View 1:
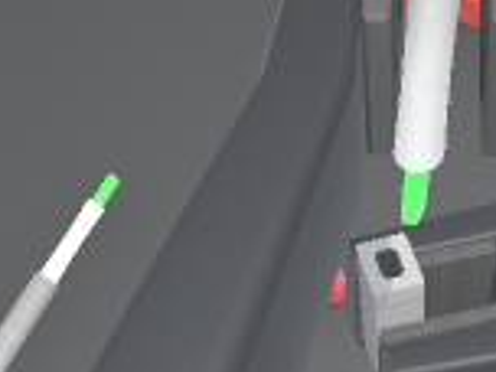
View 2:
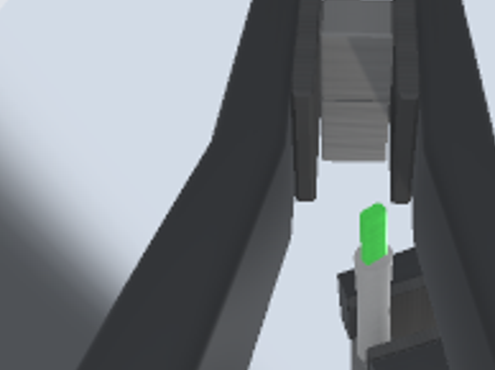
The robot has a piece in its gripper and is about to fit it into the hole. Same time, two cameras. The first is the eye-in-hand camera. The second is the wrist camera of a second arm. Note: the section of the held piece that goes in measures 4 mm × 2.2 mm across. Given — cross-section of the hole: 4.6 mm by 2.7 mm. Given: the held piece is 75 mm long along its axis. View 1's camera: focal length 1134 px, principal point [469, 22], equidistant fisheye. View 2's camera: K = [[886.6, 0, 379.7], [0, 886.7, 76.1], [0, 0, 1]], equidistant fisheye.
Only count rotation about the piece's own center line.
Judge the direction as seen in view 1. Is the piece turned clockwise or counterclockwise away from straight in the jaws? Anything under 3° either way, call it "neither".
clockwise
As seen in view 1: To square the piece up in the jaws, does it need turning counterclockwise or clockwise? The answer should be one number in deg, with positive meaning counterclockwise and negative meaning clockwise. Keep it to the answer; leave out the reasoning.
+18.0
